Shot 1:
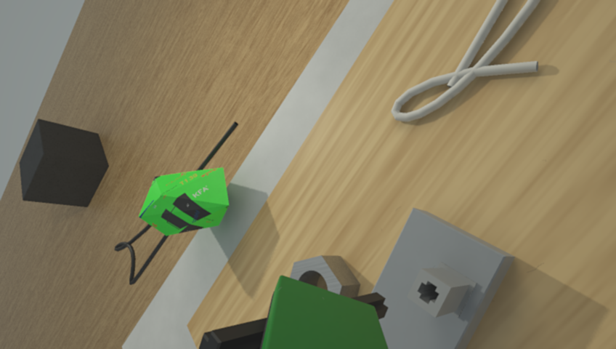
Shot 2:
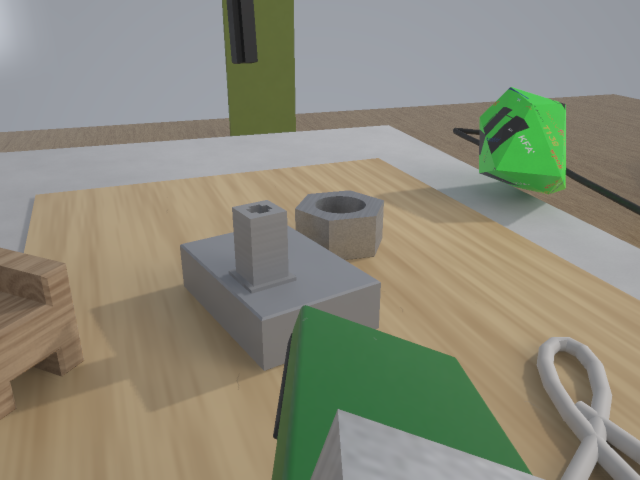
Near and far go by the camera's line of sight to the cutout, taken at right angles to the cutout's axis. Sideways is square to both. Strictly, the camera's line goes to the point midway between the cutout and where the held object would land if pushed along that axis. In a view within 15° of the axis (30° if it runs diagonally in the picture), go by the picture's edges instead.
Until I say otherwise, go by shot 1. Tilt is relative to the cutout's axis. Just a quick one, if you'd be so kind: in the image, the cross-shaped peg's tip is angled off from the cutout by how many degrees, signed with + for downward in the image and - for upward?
-3°
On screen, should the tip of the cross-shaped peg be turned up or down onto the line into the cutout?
down
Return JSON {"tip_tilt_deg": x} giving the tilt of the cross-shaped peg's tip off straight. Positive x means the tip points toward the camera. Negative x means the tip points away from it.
{"tip_tilt_deg": 2}
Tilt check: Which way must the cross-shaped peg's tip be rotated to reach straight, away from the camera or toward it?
The tip must be rotated 2° away from the camera.
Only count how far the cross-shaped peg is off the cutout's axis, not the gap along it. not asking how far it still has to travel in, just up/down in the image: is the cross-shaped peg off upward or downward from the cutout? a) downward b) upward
a
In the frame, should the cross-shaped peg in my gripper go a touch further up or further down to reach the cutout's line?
up
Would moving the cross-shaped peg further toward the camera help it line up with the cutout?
No
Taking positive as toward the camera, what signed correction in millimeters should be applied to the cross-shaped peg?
-3.2 mm
